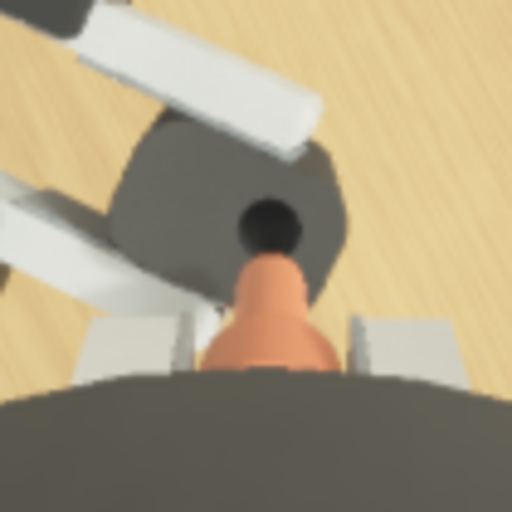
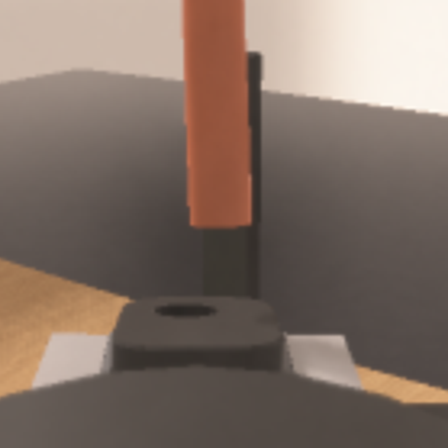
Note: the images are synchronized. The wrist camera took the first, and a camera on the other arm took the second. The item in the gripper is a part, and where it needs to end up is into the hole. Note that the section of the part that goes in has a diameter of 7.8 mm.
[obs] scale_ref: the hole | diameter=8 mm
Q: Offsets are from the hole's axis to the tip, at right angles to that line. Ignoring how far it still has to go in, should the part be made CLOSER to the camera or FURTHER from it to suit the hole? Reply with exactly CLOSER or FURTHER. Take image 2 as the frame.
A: CLOSER
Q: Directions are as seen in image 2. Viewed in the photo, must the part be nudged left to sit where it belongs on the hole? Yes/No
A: Yes
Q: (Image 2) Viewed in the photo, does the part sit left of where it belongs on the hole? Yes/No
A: No
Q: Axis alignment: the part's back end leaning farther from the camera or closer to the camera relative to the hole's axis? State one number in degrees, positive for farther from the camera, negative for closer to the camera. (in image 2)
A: -1
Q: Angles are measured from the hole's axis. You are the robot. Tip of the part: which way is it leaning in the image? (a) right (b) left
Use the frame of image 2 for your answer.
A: a
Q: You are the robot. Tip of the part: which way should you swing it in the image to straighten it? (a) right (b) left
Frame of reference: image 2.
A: b
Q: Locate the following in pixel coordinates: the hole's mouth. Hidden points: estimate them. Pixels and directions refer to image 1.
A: (269, 229)
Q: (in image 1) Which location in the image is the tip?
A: (270, 287)
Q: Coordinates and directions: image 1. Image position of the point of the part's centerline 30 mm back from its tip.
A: (270, 340)
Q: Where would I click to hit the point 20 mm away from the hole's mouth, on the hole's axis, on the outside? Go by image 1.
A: (268, 262)
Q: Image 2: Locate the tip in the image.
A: (221, 223)
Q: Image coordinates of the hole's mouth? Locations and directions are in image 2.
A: (185, 310)
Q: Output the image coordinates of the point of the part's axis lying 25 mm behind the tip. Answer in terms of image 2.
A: (213, 22)
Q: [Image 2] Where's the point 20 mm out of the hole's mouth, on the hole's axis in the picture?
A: (185, 149)
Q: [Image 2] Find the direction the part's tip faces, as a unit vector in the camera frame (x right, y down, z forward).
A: [0.04, 0.99, 0.09]
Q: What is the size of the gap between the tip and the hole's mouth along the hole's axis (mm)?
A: 11 mm
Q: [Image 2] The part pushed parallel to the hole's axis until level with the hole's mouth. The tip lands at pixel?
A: (220, 307)
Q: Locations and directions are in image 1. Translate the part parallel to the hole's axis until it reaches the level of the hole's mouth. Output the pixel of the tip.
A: (271, 268)
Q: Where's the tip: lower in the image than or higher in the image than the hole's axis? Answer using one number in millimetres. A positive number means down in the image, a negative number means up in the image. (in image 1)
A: 5
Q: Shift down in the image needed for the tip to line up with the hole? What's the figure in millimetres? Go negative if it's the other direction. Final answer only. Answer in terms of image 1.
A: -5
